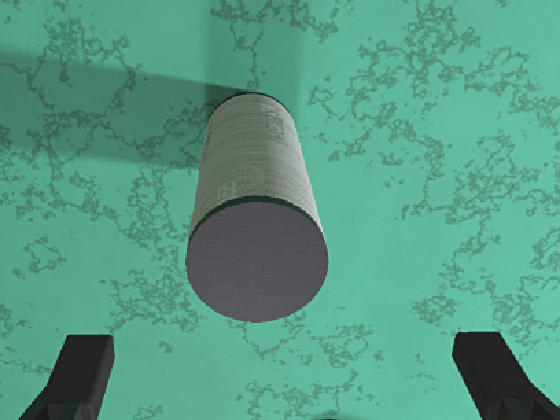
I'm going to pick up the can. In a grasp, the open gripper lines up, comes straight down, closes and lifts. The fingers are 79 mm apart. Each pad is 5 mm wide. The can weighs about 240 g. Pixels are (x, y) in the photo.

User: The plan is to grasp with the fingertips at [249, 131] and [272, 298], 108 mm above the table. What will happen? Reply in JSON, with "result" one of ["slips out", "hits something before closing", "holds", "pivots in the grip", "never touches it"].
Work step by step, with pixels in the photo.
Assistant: Way in: clear.
The fingers overlap it by 26 mm from their tips.
Width at the pads: 52 mm
Once gripped, the pads press on it head-on.
Weight: about 240 g
Center of mass: [253, 184], 3 mm horizontally from the middle of where it's gripped
The pads can hold that.
Answer: {"result": "holds"}
